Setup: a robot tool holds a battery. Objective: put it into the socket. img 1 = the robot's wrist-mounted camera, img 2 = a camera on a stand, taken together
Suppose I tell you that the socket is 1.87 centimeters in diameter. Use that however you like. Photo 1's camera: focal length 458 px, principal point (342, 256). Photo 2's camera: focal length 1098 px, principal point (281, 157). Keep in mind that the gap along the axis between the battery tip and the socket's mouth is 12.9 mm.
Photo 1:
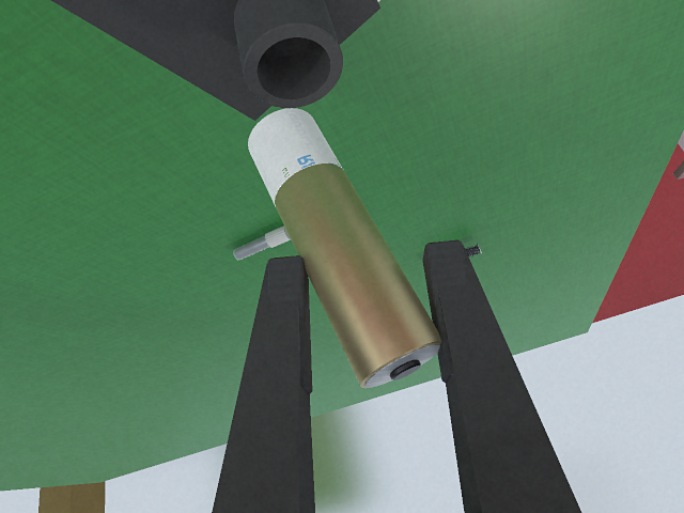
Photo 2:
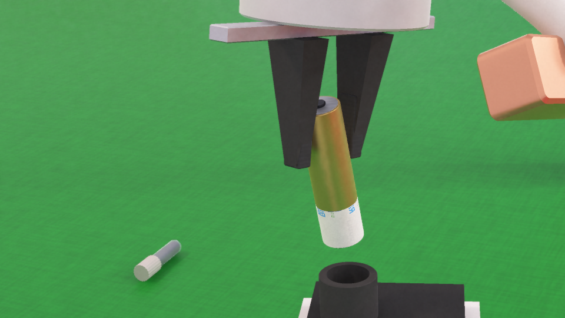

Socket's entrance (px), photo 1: (294, 70)
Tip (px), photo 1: (282, 136)
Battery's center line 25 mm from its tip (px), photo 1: (321, 210)
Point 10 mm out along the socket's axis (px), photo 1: (301, 98)
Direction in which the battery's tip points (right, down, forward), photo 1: [-0.42, -0.80, 0.43]
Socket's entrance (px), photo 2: (347, 273)
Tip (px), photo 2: (343, 236)
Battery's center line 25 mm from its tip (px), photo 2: (334, 188)
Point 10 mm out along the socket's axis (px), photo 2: (347, 252)
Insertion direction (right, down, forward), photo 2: [0.05, 0.94, 0.34]
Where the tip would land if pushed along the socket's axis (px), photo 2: (344, 263)
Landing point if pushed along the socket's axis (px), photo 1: (274, 100)
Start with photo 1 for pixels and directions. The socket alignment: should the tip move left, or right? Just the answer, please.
Right
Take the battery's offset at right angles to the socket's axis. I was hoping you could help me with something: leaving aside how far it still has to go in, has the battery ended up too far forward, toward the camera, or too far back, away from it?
back
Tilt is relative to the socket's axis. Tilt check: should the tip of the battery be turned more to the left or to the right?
right
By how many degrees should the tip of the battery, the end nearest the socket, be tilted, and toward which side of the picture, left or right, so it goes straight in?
12° to the right
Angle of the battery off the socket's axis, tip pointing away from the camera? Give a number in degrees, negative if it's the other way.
0
